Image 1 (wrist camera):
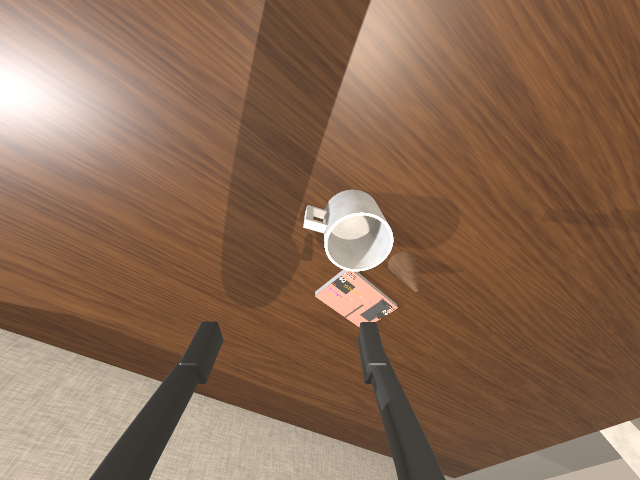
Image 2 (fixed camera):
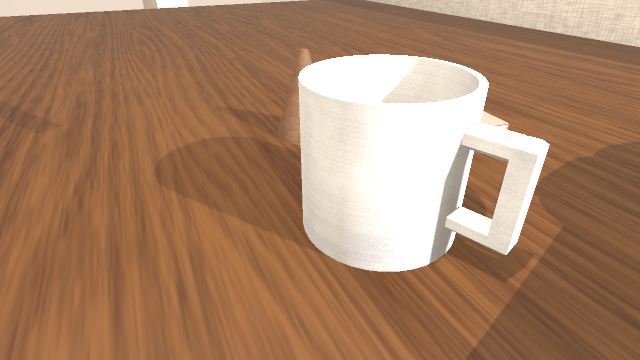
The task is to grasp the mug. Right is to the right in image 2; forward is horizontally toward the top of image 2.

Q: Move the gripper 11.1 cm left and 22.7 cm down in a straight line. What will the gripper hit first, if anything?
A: Nothing
